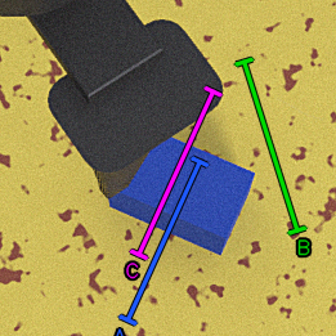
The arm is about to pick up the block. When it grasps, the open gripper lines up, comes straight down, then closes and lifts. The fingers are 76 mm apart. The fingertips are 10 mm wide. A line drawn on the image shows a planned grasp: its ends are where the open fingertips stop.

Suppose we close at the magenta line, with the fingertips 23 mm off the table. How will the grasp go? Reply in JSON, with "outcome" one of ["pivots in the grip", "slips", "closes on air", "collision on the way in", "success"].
{"outcome": "success"}
